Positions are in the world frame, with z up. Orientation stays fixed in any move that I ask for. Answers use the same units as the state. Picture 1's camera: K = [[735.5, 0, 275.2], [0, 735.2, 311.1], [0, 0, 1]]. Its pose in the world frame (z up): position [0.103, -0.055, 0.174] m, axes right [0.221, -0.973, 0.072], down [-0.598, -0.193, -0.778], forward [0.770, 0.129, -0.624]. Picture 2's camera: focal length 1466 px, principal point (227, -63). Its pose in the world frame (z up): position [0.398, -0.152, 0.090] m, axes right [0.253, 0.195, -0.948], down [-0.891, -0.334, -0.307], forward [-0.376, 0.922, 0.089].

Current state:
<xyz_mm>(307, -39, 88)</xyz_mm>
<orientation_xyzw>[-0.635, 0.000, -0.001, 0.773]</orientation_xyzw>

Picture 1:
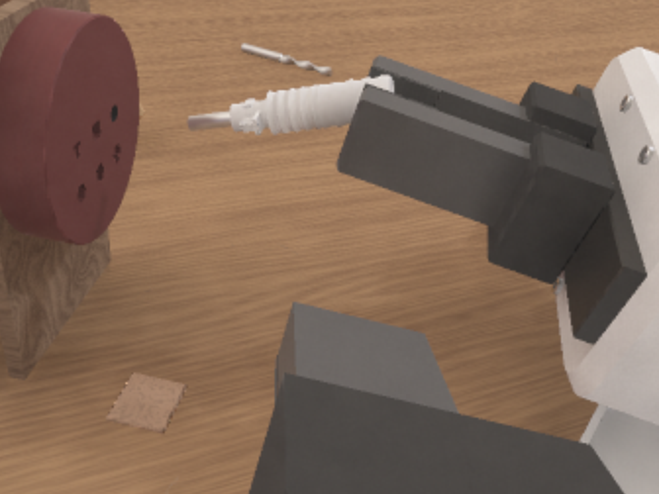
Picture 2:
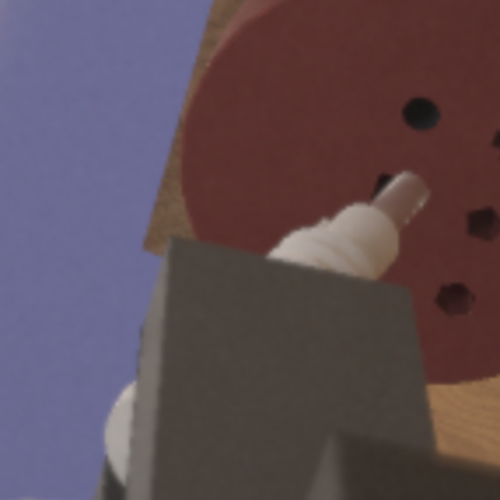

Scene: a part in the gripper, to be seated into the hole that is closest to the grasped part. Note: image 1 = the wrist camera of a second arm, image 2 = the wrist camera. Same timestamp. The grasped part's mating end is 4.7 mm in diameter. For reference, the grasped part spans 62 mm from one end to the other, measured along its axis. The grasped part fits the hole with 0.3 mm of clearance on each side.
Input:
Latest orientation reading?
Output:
[-0.635, 0.000, -0.001, 0.773]
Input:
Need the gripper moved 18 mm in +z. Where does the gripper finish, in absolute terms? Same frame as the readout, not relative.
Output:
(307, -39, 106)
